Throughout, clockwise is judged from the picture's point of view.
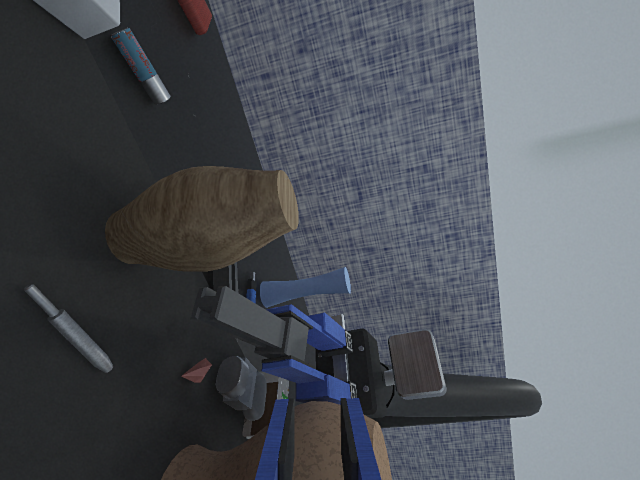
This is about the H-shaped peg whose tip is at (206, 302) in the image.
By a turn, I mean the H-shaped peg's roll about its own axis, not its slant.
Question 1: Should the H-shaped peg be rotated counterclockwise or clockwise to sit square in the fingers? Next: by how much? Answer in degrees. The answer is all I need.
10° counterclockwise

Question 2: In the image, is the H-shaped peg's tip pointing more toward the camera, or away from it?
Toward
